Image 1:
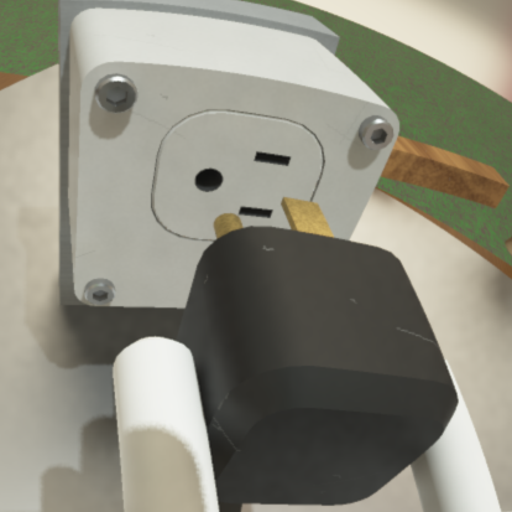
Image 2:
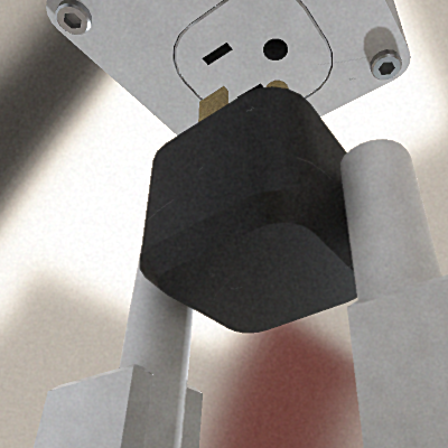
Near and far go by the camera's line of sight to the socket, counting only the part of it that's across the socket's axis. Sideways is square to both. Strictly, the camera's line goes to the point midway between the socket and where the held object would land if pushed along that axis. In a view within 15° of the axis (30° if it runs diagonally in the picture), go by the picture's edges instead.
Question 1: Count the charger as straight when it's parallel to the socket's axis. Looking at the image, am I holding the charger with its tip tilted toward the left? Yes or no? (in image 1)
No
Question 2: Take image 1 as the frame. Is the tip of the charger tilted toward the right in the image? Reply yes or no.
yes
